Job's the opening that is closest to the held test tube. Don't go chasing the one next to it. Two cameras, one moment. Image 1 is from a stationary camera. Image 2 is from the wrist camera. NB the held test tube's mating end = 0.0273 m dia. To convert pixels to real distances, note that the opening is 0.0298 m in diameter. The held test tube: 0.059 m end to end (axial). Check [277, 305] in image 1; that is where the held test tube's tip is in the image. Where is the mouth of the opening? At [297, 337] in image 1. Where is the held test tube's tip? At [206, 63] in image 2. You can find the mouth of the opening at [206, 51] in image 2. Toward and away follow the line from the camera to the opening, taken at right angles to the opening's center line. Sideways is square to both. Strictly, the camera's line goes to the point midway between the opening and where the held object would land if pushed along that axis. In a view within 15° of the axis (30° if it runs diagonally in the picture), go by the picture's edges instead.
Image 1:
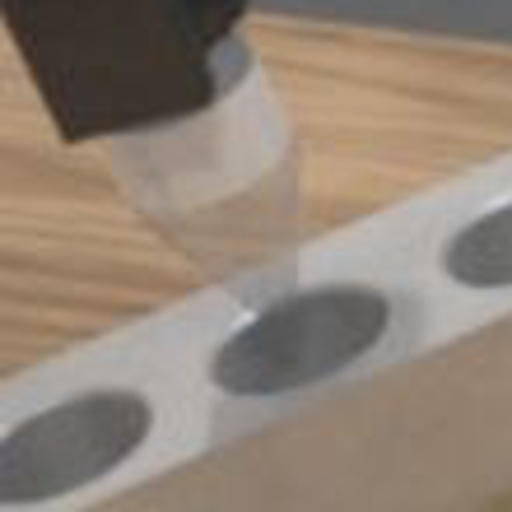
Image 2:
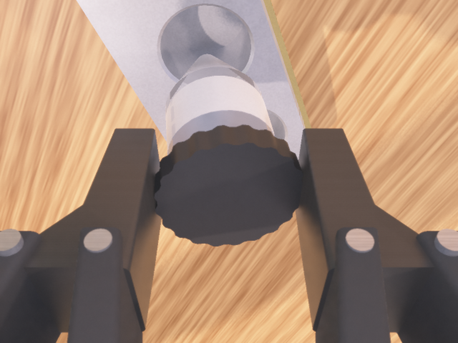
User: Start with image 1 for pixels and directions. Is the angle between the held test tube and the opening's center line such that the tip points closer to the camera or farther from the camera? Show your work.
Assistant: Tip at [277, 305]
30 mm back along its center line: [204, 153]
If it were straight, that would be at [205, 146]
The difference has a component of 5.5 px closer to the camera
At about 2.76 px/mm, that's 5.5 / 2.76 = 2.0 mm
Its tail end leans asin(2.0 / 30) = 4° that way, so its tip points farther from the camera
Answer: farther
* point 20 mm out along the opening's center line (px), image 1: [250, 233]
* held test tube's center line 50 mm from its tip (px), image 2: [226, 172]
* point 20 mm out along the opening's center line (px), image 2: [207, 85]
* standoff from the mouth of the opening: 6.5 mm
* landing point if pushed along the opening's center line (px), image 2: [206, 53]
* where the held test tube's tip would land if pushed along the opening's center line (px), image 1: [292, 338]
